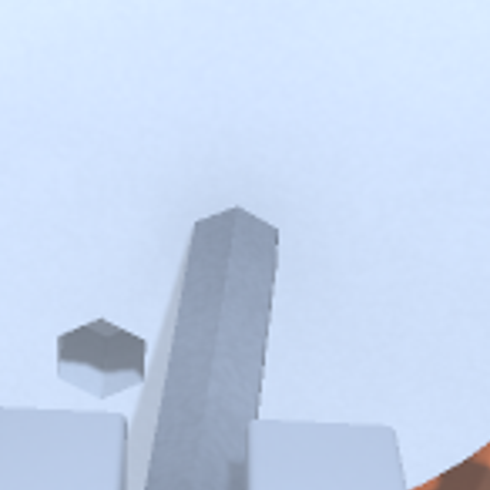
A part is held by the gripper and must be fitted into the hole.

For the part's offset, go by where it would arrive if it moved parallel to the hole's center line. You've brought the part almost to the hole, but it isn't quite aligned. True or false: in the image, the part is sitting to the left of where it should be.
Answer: False
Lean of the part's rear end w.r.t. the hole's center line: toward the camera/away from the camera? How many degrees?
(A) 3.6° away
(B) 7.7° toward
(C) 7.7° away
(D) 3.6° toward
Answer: A
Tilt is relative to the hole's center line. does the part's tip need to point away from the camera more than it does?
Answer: yes
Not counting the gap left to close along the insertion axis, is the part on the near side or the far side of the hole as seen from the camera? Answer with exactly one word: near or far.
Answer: near
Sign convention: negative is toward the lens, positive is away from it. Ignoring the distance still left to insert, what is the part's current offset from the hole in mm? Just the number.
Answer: -12.7
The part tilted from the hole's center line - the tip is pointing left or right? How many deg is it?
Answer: right, 5.0°
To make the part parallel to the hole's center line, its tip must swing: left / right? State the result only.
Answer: left
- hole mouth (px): (101,359)
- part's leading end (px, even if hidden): (236,241)
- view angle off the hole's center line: 36.4°
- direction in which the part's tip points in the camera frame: [0.21, -0.55, 0.81]
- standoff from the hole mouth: 0.05 cm
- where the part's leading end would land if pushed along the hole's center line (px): (236,238)
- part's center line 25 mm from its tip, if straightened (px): (236,439)
